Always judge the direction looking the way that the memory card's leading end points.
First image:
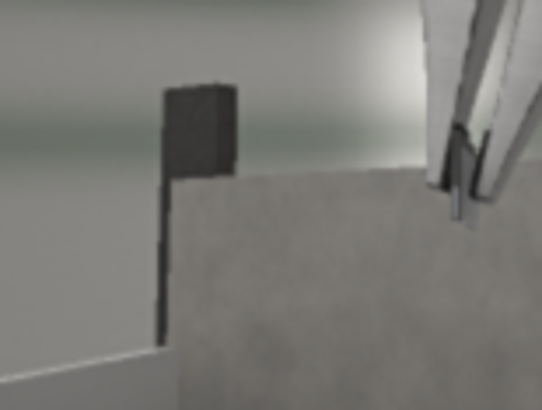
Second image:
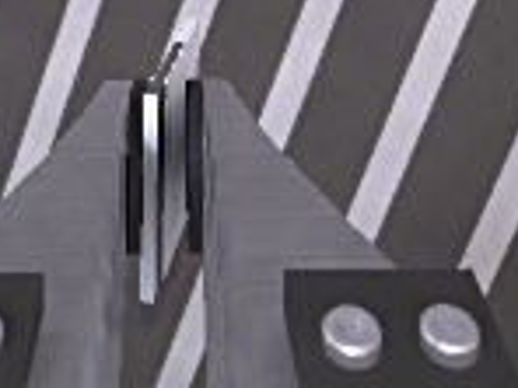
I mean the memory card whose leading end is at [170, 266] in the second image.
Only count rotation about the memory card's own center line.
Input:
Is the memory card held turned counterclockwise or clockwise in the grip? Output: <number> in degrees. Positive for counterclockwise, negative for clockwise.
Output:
-15
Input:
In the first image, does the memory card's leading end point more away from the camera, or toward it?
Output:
Toward
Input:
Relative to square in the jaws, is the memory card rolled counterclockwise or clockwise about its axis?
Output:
Clockwise
